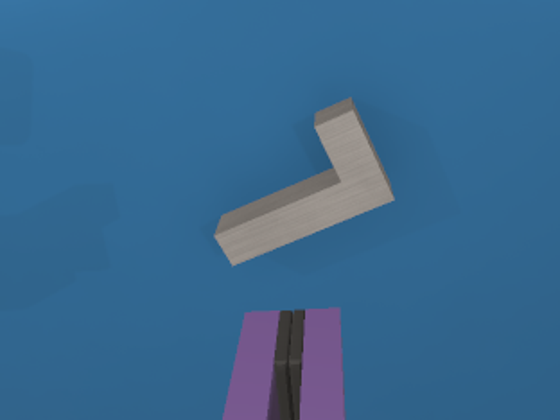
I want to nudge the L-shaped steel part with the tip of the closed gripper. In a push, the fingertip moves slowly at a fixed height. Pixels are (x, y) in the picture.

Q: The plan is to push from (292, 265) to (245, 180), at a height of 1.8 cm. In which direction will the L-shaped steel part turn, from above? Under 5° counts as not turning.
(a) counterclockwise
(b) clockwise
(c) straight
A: b
